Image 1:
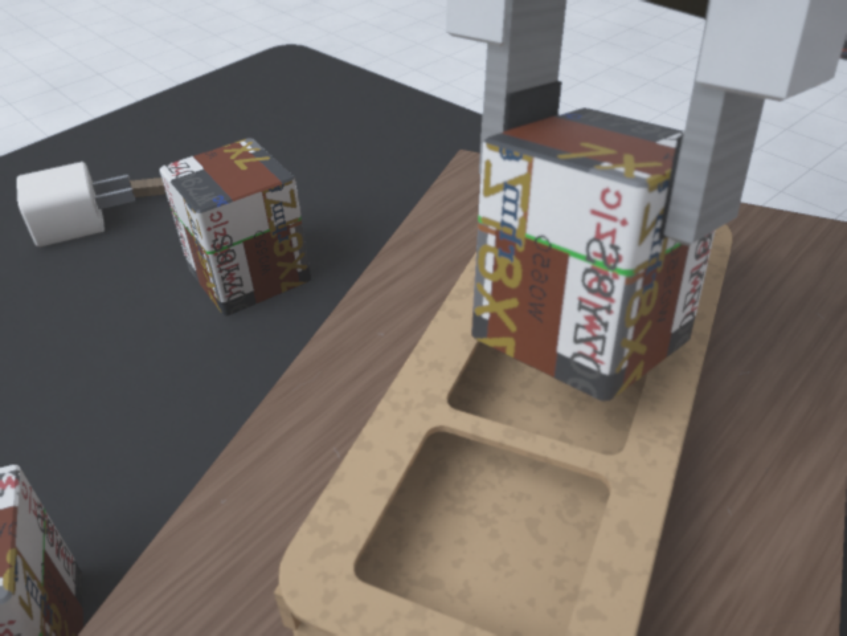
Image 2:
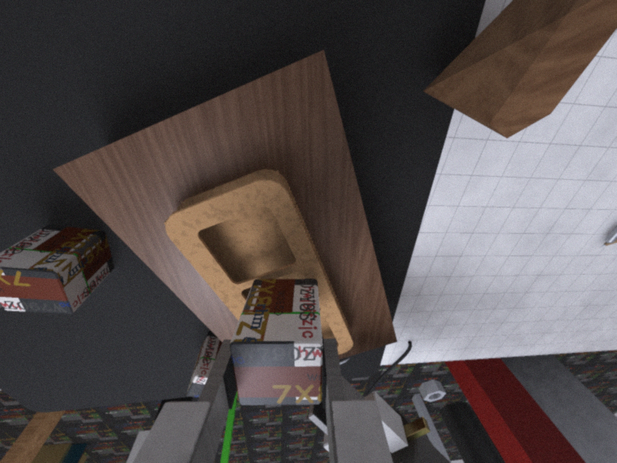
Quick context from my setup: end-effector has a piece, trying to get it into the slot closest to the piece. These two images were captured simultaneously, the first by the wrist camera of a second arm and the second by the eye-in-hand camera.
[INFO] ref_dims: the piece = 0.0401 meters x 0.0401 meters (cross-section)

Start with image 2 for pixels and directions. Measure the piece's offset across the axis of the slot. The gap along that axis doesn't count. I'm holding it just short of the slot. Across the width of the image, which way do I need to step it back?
To the left.
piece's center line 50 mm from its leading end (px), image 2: (278, 375)
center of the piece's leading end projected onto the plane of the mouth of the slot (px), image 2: (286, 295)
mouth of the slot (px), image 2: (282, 301)
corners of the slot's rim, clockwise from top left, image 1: (501, 297), (659, 336), (620, 459), (441, 405)
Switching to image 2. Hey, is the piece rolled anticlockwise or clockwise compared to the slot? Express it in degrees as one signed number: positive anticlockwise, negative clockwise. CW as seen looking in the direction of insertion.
-20
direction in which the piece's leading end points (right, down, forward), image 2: [0.00, -0.36, 0.93]
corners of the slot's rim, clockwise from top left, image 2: (238, 291), (301, 269), (322, 311), (267, 329)
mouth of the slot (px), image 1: (554, 369)
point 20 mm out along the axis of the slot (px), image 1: (560, 310)
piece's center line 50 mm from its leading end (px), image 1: (609, 142)
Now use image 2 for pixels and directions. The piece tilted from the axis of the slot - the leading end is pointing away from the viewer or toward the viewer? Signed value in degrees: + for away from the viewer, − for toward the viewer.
+11
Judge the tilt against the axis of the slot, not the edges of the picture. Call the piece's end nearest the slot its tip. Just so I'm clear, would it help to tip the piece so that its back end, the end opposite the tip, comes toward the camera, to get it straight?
No
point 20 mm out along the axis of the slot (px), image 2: (283, 326)
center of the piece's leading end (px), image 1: (580, 338)
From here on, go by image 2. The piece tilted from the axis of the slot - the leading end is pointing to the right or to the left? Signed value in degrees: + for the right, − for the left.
+6
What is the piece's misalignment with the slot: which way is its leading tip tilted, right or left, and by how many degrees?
Right, 6 degrees
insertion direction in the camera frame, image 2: [-0.10, -0.52, 0.85]
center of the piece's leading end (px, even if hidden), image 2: (286, 304)
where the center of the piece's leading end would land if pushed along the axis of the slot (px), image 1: (577, 361)
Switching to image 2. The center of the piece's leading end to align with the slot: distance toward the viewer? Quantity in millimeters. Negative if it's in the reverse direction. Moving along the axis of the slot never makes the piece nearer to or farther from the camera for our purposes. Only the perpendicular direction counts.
-6.2
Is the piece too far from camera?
No
